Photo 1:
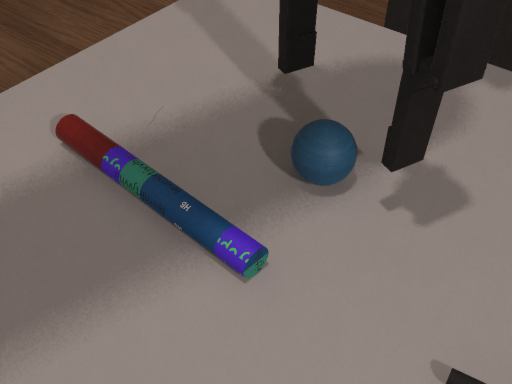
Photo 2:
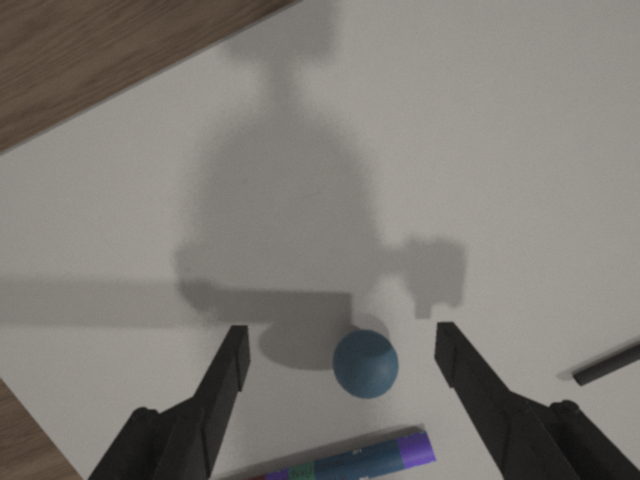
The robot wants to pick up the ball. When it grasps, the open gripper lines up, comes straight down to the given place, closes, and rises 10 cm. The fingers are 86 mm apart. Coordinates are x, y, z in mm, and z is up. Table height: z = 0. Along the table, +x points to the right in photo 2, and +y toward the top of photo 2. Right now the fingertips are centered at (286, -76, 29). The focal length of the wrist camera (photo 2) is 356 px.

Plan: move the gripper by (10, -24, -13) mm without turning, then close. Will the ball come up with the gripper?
Yes.
